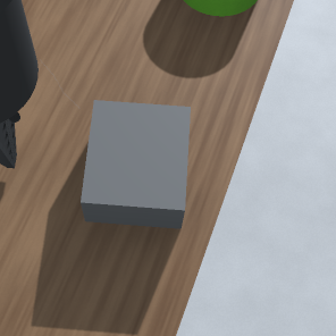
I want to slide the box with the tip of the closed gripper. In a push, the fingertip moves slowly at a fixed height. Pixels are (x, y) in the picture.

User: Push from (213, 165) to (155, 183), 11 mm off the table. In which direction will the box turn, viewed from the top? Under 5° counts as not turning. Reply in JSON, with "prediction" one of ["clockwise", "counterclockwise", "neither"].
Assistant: {"prediction": "clockwise"}
